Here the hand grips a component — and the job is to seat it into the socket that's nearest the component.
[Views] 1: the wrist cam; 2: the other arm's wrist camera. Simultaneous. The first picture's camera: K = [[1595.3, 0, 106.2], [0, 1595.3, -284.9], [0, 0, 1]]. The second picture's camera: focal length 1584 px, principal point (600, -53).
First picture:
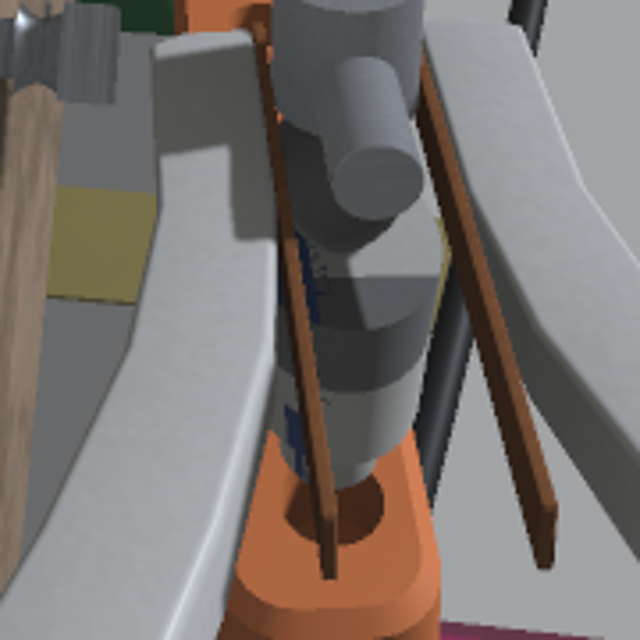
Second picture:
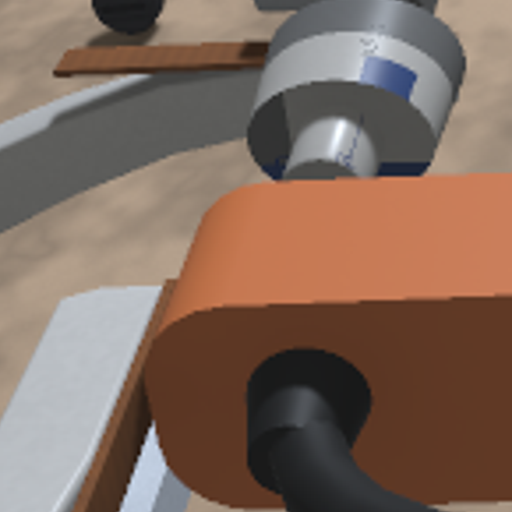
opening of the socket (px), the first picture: (331, 499)
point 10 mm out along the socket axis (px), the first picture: (331, 409)
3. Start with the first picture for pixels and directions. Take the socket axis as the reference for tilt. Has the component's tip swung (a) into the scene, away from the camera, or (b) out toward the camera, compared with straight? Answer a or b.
b
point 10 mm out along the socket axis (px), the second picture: (362, 181)
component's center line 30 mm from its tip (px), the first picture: (342, 123)
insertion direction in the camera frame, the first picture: [0.06, 0.90, 0.42]
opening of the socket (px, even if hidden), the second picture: (344, 254)
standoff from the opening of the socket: 9.2 mm
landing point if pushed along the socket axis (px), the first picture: (329, 533)
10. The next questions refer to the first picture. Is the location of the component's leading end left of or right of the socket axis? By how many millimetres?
left, 0.2 mm
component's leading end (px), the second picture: (324, 194)
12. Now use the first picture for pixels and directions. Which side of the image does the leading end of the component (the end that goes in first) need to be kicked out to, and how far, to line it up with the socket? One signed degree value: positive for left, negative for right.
-2°
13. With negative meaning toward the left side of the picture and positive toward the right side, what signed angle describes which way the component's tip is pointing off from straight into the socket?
-2°
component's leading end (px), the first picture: (328, 450)
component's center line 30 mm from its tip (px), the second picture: (382, 12)
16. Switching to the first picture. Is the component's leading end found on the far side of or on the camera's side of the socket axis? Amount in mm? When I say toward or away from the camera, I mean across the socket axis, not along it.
camera's side, 3.1 mm
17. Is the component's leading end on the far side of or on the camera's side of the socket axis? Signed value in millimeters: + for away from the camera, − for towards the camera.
-3.1
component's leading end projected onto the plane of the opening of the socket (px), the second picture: (305, 262)
